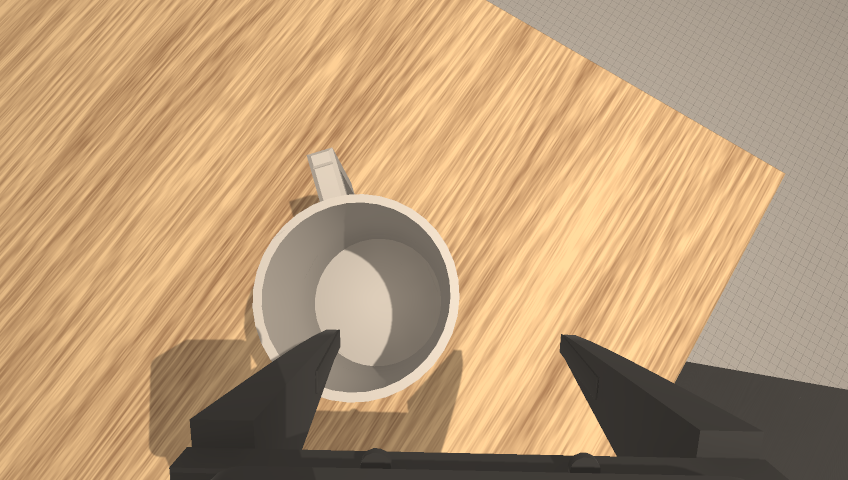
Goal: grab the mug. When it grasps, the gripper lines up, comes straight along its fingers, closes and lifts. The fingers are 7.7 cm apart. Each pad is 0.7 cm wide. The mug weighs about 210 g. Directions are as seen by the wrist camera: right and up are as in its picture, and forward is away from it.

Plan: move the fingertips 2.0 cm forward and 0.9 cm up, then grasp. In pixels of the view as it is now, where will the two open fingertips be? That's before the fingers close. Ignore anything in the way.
(351, 303) and (544, 307)

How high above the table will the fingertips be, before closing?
7.9 cm

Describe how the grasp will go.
It's held firmly, and lifts cleanly.

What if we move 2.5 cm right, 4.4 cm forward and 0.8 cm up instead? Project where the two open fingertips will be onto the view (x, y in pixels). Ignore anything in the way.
(415, 297) and (583, 300)

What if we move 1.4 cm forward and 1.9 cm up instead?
(347, 280) and (548, 284)

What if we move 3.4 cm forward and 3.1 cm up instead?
(356, 247) and (533, 251)

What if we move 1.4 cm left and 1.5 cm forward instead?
(311, 328) and (509, 333)
